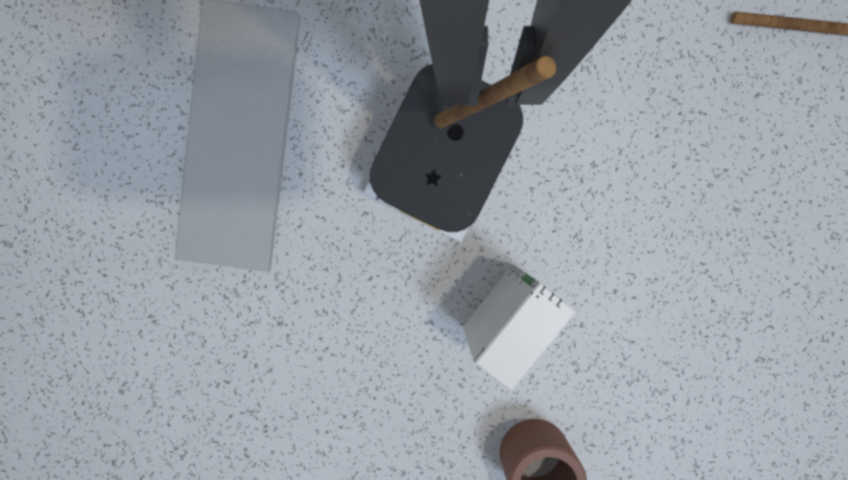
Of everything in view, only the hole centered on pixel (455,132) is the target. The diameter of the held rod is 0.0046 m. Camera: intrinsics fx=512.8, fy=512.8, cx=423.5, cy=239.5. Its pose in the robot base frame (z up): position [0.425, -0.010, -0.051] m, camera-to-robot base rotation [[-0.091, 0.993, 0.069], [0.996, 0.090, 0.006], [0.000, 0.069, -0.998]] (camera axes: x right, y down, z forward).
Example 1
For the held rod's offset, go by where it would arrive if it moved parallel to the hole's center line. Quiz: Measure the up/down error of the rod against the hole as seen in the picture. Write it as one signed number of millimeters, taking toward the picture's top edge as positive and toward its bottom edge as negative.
+3 mm
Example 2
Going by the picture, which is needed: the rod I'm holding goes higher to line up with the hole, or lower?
lower
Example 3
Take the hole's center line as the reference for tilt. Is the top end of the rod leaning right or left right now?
Right
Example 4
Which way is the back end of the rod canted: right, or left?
It's canted right.
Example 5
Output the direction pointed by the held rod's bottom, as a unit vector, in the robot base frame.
[0.05, -0.31, -0.95]
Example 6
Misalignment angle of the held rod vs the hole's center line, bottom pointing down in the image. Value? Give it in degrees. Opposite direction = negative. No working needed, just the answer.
1
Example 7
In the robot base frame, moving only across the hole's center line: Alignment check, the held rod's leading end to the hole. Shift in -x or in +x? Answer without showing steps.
+x
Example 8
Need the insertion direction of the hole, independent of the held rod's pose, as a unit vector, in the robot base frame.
[0.00, 0.00, -1.00]
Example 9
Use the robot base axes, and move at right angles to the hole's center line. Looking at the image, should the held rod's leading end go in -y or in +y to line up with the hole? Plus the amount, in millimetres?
5 mm +y
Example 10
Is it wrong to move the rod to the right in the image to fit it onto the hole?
No
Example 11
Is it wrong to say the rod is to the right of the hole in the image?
Yes
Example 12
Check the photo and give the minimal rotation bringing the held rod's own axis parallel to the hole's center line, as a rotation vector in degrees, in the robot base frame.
[18, 3, 0]
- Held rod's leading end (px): [440, 121]
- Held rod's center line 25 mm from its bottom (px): [470, 105]
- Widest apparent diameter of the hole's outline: 17 px
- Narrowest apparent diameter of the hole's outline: 17 px
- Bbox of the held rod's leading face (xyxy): [433, 114, 447, 128]
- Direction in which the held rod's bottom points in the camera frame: [-0.31, -0.05, 0.95]
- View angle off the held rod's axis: 22°
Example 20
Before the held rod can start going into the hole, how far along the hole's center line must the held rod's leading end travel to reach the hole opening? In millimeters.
Unclear when looking along the axis: probably 0 to 19 mm. A look from the side would help.
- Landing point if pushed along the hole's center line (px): [440, 123]
